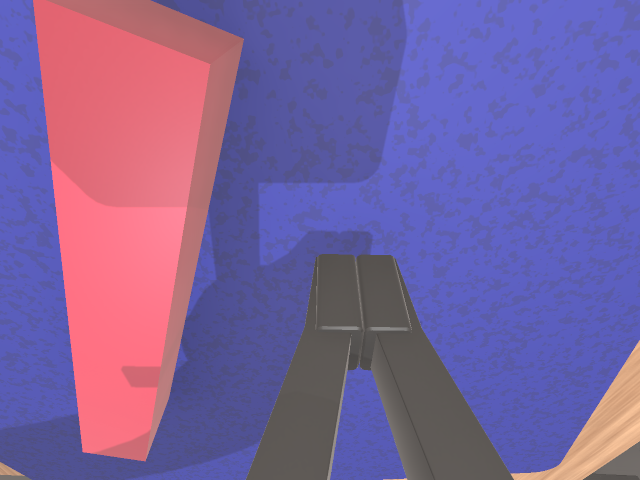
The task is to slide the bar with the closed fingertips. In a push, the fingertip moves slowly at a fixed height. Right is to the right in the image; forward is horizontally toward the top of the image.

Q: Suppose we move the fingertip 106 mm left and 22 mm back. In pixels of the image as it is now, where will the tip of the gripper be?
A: (36, 321)

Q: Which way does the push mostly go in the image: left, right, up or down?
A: left

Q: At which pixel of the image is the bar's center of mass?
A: (138, 308)

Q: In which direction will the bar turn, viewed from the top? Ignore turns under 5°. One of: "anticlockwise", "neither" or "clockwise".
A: anticlockwise

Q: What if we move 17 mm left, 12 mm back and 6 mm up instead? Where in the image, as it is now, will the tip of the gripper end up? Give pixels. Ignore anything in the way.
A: (296, 315)

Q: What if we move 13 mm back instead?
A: (351, 305)

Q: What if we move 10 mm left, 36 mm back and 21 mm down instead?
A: (320, 304)

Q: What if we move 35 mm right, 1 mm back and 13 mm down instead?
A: (457, 250)
